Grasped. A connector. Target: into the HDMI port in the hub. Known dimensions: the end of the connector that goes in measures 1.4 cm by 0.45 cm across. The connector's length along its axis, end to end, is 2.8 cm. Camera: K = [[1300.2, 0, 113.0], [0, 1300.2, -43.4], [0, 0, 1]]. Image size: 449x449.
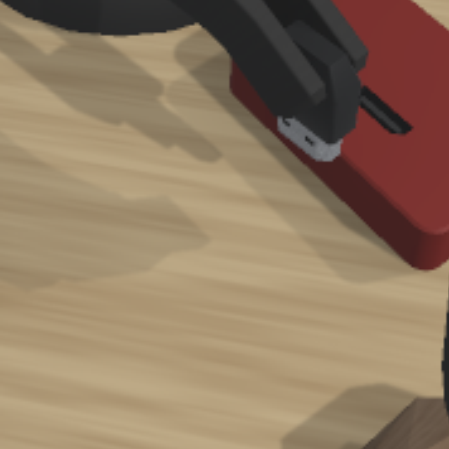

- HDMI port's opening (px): (380, 111)
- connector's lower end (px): (304, 139)
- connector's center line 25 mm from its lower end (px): (312, 53)
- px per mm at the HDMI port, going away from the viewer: 3.9
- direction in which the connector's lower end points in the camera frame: [0.05, 0.72, 0.69]

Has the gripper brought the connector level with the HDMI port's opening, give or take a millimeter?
no
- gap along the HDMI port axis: 9 mm
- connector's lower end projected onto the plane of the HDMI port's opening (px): (302, 165)

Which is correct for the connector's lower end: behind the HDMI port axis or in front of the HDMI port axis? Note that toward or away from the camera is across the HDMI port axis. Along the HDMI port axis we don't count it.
in front

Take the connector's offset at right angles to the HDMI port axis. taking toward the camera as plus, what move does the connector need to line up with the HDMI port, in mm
-16 mm

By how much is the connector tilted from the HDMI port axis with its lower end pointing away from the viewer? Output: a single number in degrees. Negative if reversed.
-2

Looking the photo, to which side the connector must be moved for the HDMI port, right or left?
Right

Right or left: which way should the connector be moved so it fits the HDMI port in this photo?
right

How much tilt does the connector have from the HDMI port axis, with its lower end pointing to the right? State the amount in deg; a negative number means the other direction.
1

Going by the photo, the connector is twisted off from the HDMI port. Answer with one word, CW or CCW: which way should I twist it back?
CW

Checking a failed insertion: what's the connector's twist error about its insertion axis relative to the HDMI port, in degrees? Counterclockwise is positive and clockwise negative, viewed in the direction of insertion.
4°
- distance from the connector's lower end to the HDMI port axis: 22 mm
